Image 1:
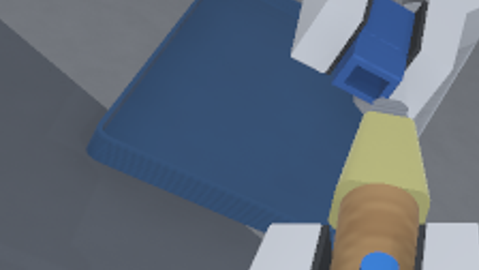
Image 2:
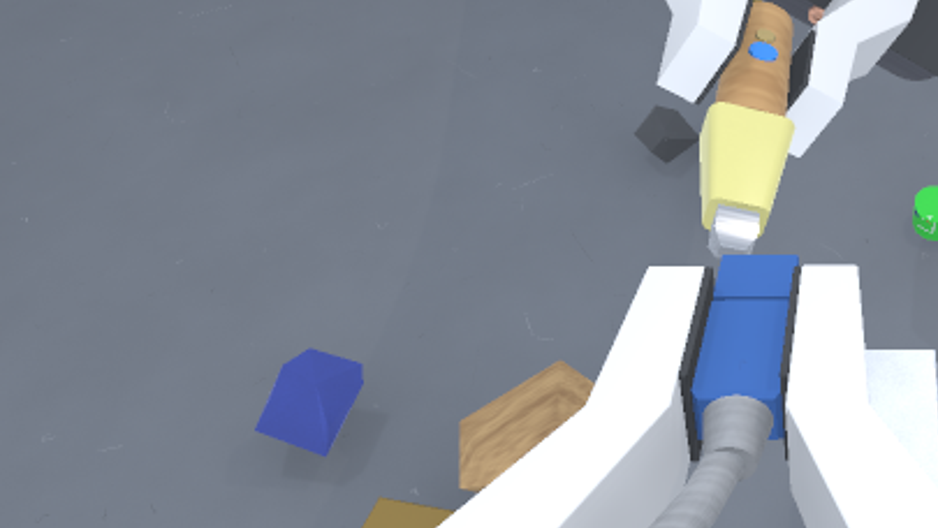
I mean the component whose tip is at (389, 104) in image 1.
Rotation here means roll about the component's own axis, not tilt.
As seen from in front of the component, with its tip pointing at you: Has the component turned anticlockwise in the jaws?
yes
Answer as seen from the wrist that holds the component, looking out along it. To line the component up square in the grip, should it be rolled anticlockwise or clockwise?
anticlockwise
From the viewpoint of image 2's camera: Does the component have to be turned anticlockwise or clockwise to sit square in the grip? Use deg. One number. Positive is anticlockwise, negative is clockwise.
-15.1
